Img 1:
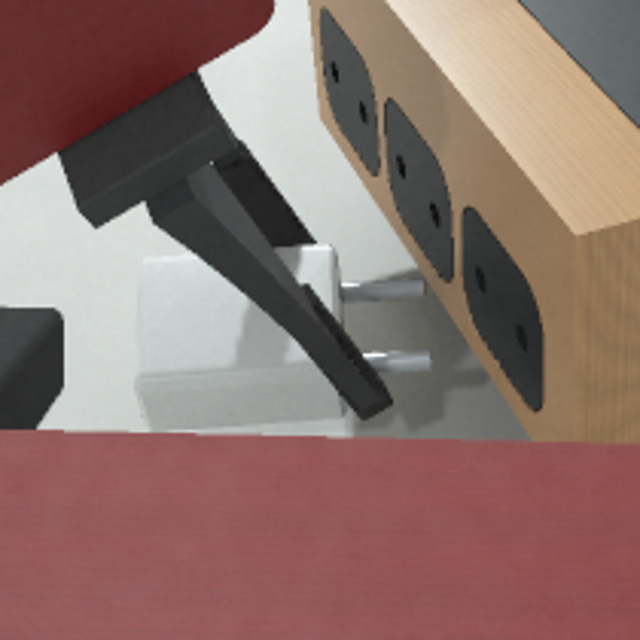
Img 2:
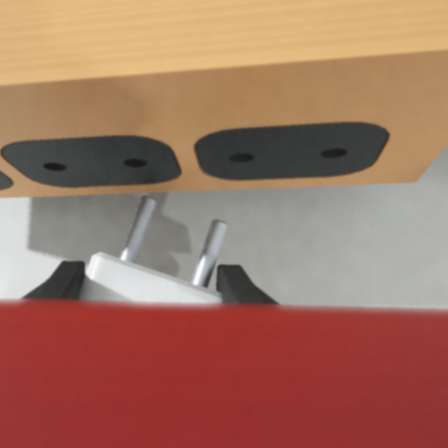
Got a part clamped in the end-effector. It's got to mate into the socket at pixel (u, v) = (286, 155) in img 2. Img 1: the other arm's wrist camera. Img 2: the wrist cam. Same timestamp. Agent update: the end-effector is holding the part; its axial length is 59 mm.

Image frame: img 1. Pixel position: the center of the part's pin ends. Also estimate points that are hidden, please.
(429, 322)
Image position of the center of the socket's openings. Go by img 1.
(500, 308)
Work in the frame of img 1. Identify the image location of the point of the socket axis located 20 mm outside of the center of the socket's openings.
(400, 336)
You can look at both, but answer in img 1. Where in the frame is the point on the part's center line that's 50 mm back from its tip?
(184, 341)
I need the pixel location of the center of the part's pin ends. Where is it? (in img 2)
(184, 209)
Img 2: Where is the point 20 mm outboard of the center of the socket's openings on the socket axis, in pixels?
(288, 248)
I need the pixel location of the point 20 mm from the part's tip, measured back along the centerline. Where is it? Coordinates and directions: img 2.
(159, 284)
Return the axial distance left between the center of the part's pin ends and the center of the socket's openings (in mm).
6 mm
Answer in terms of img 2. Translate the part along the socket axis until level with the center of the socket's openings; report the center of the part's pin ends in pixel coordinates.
(185, 188)
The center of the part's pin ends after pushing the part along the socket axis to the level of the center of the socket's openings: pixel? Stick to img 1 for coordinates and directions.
(454, 315)
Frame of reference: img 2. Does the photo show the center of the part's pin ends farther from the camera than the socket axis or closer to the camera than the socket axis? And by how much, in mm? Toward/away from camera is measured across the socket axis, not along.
Farther, 21 mm
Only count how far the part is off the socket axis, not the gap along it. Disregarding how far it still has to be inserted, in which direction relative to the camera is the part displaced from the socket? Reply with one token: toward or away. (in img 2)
away
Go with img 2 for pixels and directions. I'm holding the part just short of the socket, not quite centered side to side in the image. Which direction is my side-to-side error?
Leftward.
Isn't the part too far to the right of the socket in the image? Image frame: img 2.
No
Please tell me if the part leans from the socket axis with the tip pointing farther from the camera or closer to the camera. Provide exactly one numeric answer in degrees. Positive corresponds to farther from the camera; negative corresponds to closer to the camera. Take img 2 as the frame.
-2
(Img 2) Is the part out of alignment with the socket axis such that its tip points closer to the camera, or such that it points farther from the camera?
Closer
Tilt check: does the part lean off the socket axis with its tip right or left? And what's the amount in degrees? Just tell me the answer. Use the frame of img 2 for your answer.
Right, 18°
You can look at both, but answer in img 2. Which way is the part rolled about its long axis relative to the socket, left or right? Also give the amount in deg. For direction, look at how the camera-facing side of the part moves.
Right, 12°
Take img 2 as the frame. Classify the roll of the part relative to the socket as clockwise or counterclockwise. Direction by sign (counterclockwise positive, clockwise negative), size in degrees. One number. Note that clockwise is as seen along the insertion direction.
-12
